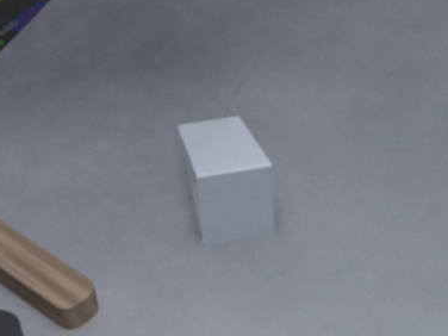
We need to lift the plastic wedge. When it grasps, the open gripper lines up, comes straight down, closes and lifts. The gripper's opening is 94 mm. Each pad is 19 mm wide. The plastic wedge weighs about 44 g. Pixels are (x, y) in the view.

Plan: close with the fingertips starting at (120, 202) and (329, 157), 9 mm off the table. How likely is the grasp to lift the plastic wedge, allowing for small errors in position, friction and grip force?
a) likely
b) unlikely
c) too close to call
a
